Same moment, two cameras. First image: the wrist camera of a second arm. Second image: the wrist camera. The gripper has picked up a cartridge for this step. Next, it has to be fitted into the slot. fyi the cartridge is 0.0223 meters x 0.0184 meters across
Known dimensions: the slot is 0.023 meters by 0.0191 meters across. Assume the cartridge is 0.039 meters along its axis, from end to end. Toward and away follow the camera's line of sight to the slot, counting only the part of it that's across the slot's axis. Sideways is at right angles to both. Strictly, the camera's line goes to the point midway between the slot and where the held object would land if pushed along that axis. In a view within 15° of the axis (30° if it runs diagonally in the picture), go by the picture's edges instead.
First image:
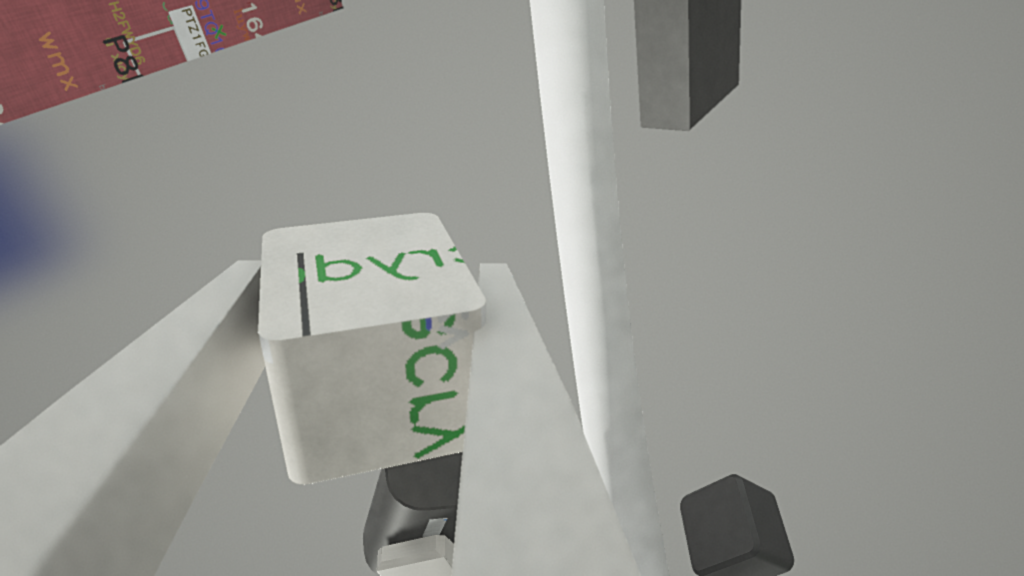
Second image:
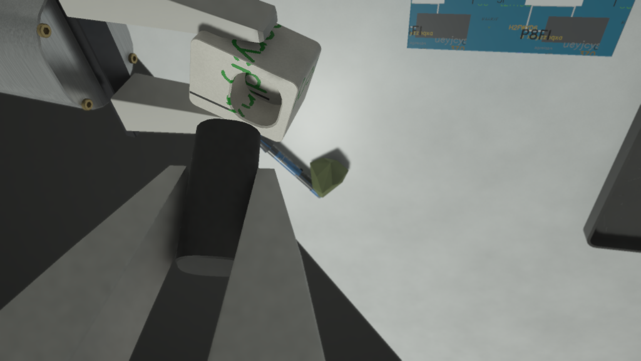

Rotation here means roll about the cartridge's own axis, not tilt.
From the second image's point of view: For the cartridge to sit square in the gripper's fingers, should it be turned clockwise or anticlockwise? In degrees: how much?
anticlockwise, 10°
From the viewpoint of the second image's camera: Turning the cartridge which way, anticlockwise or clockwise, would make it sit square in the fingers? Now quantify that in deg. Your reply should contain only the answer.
anticlockwise, 10°
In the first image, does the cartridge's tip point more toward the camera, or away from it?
toward
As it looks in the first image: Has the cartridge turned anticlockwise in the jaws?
yes
